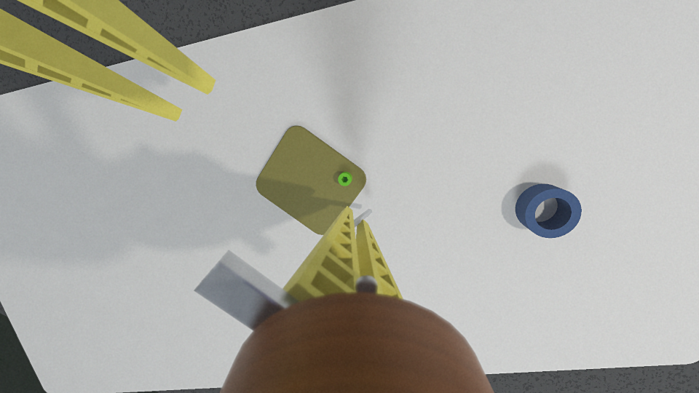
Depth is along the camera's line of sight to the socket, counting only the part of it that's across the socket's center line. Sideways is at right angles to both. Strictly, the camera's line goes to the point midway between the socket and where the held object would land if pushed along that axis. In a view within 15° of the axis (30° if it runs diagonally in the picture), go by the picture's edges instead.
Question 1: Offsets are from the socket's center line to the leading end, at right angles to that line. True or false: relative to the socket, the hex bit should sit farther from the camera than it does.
False
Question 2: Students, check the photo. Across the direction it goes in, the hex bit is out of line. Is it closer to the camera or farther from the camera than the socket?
Farther
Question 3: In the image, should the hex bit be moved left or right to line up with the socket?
Left
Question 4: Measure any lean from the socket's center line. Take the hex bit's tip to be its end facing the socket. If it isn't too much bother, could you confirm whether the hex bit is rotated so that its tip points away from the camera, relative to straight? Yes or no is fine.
Yes
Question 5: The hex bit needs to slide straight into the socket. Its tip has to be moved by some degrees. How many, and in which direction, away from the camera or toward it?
3 degrees, toward the camera.
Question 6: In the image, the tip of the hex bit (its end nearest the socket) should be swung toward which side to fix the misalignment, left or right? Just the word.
left
